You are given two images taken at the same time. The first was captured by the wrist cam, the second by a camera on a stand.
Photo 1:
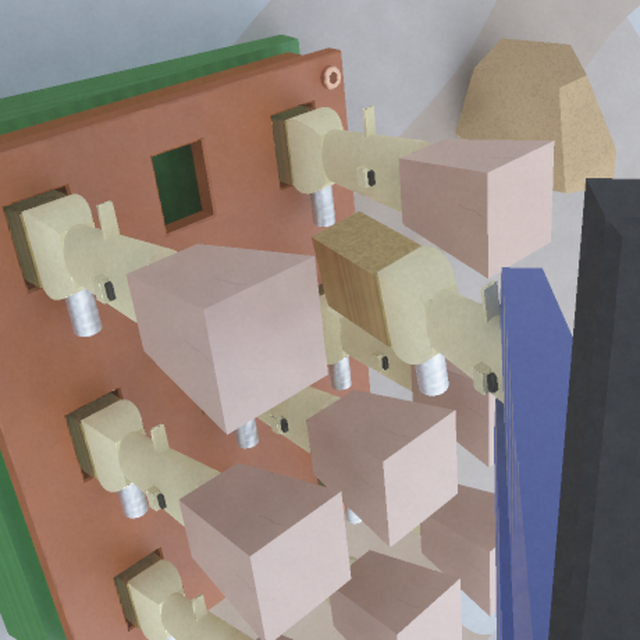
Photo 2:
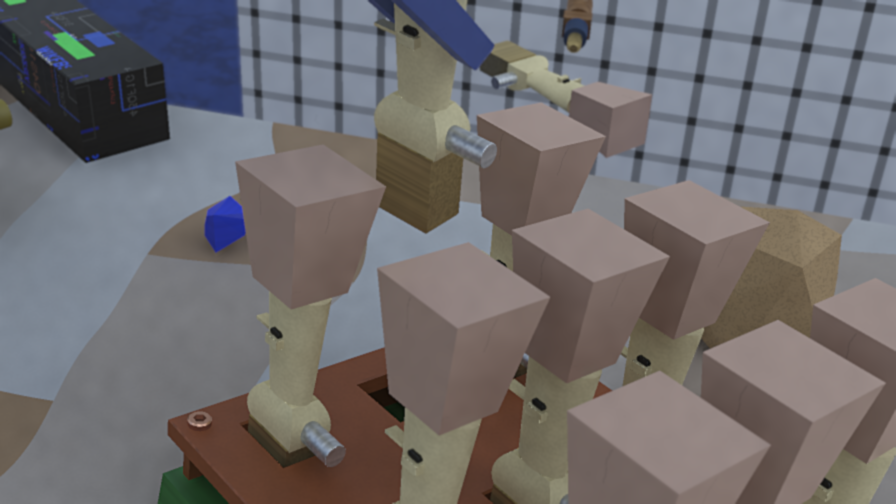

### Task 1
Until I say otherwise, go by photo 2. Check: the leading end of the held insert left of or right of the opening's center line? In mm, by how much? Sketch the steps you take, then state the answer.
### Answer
Tip at (416, 210), opening at (399, 393)
Gap along the axis ≈ 54.9 mm
Pushed straight in, it lands at (390, 399)
Its miss has a component of 8.2 px left
Scale that way ≈ 3.86 px/mm
Offset = 8.2 / 3.86 = 2.1 mm
=> Left, 2.1 mm
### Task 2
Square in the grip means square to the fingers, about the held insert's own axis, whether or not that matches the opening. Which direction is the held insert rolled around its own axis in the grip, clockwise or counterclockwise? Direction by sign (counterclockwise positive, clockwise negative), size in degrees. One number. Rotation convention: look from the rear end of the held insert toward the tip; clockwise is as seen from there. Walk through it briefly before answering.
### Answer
Across its tip, its midline runs from (392, 197) to (441, 224)
Square in the fingers, that would run from (399, 194) to (434, 227)
So it's rolled about 16° counterclockwise
=> 16
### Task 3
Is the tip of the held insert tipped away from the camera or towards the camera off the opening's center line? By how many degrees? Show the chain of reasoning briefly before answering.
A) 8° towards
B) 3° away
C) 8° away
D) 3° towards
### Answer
Tip at (416, 210)
30 mm back along its center line: (423, 99)
If it were straight, that would be at (433, 92)
The difference has a component of 7.0 px towards the camera
At about 1.61 px/mm, that's 7.0 / 1.61 = 4.3 mm
Its rear end leans asin(4.3 / 30) = 8° that way, so its tip points away from the camera
=> C
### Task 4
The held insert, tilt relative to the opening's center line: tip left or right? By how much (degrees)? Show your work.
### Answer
Tip at (416, 210)
30 mm back along its center line: (423, 99)
If it were straight, that would be at (433, 92)
The difference has a component of 8.8 px left
At about 4.5 px/mm, that's 8.8 / 4.5 = 2.0 mm
Its rear end leans asin(2.0 / 30) = 4° that way, so its tip points right
=> Right, 4°
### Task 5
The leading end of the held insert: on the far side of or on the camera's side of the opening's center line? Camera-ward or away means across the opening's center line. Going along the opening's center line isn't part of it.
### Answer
Camera's side
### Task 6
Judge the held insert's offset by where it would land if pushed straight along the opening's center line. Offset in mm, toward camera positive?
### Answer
2.9 mm
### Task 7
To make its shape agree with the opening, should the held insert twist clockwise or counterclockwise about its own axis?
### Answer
Clockwise
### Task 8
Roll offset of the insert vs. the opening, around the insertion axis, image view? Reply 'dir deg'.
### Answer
ccw 10
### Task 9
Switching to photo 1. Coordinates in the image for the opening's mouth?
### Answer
(185, 187)
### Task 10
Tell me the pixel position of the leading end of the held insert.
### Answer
(341, 257)
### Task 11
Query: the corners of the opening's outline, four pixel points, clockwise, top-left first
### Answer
(152, 157), (202, 140), (215, 215), (168, 234)
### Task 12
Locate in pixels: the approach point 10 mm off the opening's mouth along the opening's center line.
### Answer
(212, 197)
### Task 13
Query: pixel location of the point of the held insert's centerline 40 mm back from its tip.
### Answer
(481, 344)
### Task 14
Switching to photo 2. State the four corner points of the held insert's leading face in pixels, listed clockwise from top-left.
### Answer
(377, 206), (407, 188), (456, 215), (425, 234)
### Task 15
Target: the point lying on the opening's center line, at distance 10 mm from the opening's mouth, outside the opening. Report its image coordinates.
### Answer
(403, 362)
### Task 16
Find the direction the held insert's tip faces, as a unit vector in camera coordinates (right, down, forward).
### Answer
[-0.07, 0.80, 0.60]
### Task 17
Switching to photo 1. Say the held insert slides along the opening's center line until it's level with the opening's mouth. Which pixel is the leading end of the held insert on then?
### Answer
(173, 195)
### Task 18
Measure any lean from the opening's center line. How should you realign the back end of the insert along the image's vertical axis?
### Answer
Tilt it up
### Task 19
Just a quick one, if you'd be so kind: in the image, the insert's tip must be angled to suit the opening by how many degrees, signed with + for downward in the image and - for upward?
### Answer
+8°
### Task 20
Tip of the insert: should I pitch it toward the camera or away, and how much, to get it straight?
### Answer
Toward, 5°
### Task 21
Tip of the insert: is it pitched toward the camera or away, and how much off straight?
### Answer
Away, 5°
